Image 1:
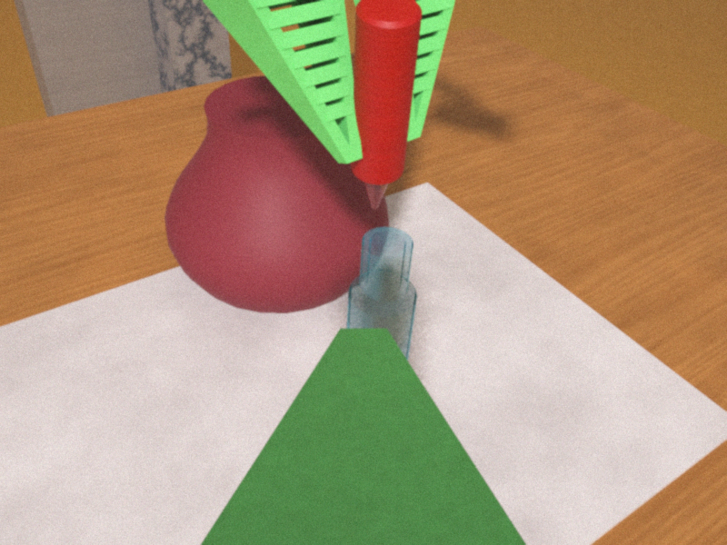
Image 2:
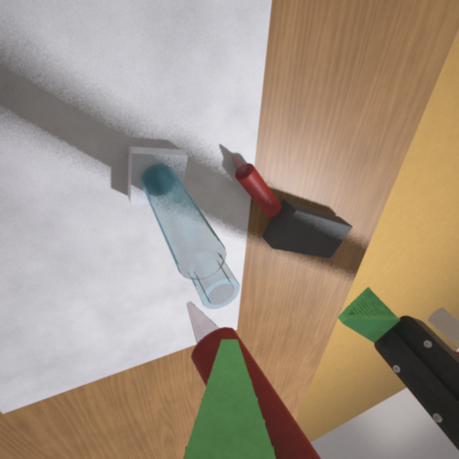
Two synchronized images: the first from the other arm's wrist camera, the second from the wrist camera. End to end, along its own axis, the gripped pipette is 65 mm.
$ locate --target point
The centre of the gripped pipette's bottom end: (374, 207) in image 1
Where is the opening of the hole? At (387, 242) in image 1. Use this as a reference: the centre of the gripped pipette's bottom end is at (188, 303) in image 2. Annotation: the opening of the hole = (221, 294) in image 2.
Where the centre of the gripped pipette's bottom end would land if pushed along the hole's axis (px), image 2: (186, 296)
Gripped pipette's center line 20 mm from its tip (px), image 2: (219, 354)
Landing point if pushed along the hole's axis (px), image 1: (373, 215)
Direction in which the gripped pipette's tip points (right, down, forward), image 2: [-0.53, -0.60, 0.59]

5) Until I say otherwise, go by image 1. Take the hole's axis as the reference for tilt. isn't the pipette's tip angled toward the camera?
no
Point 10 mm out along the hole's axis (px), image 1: (390, 214)

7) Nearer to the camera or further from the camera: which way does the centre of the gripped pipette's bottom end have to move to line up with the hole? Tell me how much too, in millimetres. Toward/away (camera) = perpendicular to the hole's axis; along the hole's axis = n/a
13.0 mm nearer

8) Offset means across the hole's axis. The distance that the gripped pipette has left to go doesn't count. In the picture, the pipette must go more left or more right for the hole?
More right

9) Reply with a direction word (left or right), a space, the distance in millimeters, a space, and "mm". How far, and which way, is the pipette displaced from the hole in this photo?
left 4.8 mm
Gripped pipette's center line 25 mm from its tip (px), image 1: (379, 142)
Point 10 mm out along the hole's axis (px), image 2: (232, 315)
